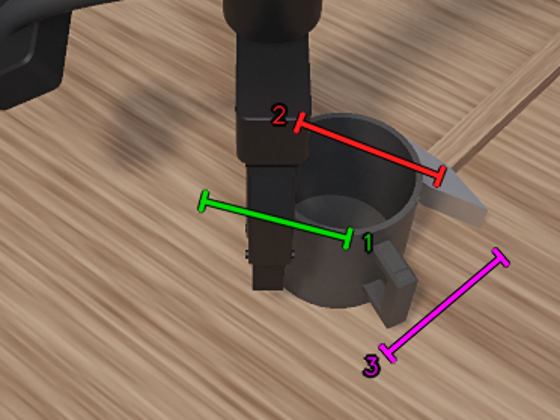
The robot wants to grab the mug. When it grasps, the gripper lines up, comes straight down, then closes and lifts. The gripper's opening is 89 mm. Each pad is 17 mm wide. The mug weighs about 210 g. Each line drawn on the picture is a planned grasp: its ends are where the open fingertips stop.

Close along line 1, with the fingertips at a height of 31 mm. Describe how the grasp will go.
It's held firmly, and lifts cleanly.
